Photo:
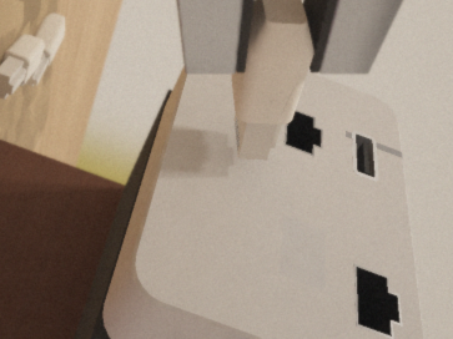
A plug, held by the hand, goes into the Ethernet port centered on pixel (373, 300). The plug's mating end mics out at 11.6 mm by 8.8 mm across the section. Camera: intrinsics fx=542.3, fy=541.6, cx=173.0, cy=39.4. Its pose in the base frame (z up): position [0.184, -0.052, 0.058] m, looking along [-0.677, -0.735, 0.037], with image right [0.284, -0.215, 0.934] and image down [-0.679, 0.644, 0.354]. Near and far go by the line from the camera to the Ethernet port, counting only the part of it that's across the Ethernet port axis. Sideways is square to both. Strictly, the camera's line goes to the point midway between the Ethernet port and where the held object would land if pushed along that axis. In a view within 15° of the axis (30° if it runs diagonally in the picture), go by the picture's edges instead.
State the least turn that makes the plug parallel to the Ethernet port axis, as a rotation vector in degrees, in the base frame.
[0, -13, -1]
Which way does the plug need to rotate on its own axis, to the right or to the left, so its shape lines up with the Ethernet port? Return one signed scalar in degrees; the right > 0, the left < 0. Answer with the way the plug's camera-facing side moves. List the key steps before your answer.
Across its tip, its midline runs from (231, 138) to (268, 140)
Matched to the Ethernet port, that would run from (231, 135) to (268, 143)
So it's rolled about 13° to the right
Answer: -13
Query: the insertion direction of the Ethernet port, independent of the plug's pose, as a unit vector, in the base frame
[-1.00, 0.00, 0.00]
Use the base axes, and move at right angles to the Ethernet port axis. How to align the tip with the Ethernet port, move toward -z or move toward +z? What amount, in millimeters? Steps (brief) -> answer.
Move to the right ≈ 41.4 mm, along [0.00, 0.55, 0.83]
Move away from the viewer ≈ -2.7 mm, along [0.00, -0.83, 0.55]
z: 41.4 × 0.83 + -2.7 × 0.55 = 32.9 mm
Answer: 32.9 mm +z
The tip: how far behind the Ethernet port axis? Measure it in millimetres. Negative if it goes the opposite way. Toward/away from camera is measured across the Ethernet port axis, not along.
+2.7
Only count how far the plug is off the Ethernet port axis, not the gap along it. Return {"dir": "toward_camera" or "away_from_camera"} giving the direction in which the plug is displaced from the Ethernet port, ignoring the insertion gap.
{"dir": "away_from_camera"}
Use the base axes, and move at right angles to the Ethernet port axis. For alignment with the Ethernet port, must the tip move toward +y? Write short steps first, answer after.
Move to the right ≈ 41.4 mm, along [0.00, 0.55, 0.83]
Move away from the viewer ≈ -2.7 mm, along [0.00, -0.83, 0.55]
y: 41.4 × 0.55 + -2.7 × -0.83 = 25.0 mm
Answer: yes
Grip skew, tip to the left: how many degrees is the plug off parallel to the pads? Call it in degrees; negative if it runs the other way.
+4
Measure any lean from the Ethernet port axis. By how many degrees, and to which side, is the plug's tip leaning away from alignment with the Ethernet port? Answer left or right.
11 degrees, right
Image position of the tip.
(249, 139)
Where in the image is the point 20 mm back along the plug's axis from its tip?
(264, 81)
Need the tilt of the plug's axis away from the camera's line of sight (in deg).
39
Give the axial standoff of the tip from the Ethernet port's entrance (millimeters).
5.2
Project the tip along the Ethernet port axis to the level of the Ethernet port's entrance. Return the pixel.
(241, 151)
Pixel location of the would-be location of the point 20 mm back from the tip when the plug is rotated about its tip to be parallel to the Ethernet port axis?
(285, 87)
